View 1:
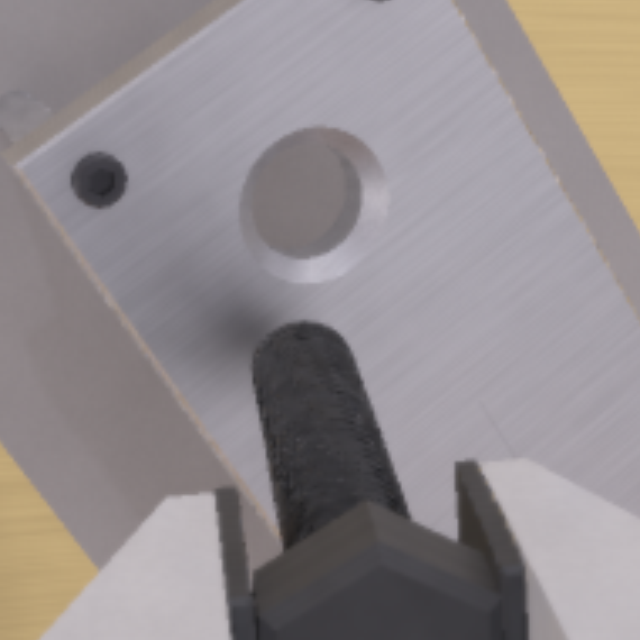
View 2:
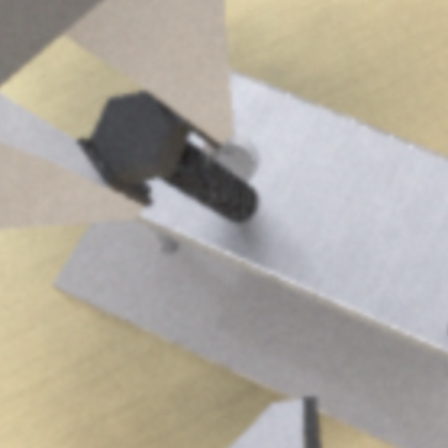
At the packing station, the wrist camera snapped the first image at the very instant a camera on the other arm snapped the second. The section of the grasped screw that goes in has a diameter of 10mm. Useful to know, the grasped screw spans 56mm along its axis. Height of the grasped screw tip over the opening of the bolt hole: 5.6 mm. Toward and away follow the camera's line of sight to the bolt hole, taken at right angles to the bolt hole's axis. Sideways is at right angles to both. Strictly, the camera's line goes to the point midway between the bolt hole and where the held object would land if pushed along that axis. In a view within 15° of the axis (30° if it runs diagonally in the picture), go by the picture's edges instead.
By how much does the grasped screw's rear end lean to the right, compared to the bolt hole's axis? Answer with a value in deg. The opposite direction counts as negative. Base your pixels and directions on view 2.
-15
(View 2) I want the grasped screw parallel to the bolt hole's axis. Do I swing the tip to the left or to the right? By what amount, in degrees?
15° left
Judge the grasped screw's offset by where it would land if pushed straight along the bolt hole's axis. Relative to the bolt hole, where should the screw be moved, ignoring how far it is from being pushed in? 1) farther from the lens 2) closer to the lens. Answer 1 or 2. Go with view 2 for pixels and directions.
1
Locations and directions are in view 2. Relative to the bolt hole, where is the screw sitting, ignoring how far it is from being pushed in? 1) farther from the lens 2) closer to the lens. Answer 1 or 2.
2
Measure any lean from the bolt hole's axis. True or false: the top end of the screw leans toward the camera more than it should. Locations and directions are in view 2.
True
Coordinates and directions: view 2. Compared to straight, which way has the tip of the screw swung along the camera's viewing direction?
Away from the camera
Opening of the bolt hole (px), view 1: (314, 205)
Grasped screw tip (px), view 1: (303, 368)
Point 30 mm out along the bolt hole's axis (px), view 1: (451, 288)
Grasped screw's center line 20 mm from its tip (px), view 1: (325, 452)
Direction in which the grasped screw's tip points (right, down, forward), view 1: [-0.09, -0.21, 0.97]
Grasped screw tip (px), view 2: (240, 203)
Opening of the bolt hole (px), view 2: (227, 161)
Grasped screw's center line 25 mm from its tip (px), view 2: (197, 175)
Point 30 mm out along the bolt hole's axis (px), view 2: (207, 100)
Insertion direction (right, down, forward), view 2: [0.01, 0.44, 0.90]
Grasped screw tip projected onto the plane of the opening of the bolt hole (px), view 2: (243, 213)
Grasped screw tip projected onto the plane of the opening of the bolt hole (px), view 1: (282, 350)
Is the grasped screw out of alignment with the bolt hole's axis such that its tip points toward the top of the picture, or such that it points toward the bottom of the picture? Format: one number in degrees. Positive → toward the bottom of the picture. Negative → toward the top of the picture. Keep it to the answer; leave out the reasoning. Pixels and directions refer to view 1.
-2
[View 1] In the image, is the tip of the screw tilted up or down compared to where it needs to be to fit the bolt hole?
up
